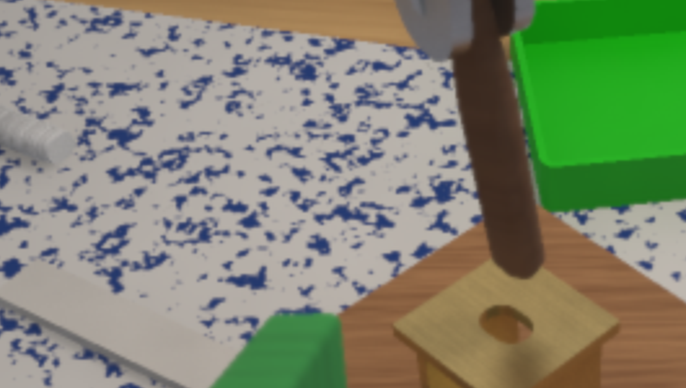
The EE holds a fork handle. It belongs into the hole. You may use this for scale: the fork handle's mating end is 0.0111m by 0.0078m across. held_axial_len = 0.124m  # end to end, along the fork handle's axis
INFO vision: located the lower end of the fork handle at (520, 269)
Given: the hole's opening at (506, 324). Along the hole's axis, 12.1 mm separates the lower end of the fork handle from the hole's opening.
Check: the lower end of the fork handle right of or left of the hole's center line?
right

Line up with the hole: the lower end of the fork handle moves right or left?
left

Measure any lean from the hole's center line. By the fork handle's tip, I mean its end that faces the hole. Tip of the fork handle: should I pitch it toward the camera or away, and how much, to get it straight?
Toward, 3°

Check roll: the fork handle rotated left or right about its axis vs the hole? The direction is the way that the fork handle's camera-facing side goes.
right

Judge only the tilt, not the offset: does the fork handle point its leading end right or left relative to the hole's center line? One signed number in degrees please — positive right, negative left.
6

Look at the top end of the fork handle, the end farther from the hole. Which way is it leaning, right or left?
Left

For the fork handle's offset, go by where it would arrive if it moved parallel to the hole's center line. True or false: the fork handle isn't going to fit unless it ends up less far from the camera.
True

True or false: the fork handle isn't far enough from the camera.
False

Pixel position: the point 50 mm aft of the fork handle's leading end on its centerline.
(481, 72)

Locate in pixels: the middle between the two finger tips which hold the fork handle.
(465, 37)

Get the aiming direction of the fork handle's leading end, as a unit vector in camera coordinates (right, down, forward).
[0.07, 0.63, 0.77]

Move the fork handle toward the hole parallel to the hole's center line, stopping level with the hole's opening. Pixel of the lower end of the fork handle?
(523, 311)
